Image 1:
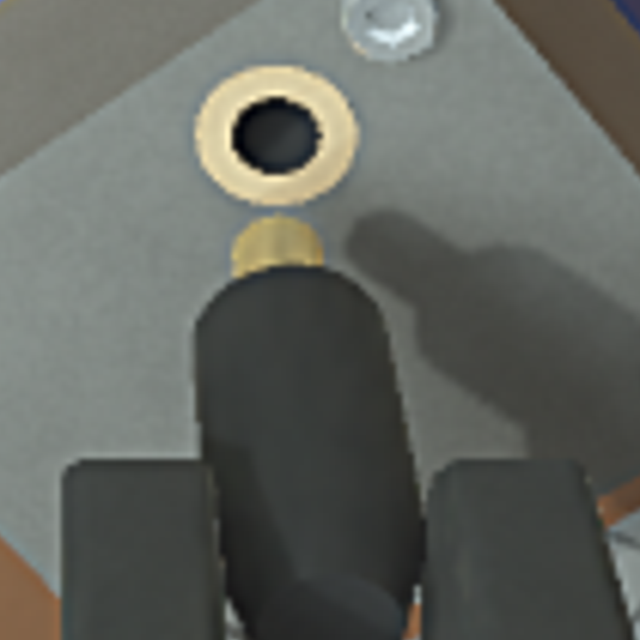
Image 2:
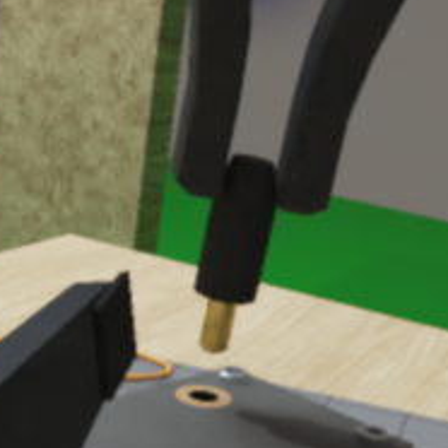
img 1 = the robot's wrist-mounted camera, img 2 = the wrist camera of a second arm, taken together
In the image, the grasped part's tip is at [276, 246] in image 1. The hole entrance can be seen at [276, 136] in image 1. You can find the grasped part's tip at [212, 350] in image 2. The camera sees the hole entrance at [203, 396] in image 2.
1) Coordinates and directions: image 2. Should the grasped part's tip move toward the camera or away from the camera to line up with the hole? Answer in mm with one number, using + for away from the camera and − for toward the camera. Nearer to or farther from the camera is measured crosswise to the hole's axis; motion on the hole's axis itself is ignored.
2.3

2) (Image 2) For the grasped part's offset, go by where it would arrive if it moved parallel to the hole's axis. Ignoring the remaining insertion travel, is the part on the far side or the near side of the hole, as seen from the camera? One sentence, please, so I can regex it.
It is on the near side.

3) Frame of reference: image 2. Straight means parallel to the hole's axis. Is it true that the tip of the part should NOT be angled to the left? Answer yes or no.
yes

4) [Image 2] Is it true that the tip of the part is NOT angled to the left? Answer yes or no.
no
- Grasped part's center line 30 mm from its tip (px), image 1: [318, 554]
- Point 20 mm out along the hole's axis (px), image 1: [277, 300]
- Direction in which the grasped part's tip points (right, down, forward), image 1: [0.00, -0.44, 0.90]
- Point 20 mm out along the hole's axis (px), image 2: [217, 294]
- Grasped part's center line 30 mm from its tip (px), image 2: [246, 193]
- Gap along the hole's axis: 10.0 mm
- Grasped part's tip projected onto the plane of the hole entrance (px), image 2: [205, 401]
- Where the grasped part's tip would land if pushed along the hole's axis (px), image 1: [275, 167]

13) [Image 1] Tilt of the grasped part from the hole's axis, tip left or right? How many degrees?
Left, 4 deg

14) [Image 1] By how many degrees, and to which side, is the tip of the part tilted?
4° to the left
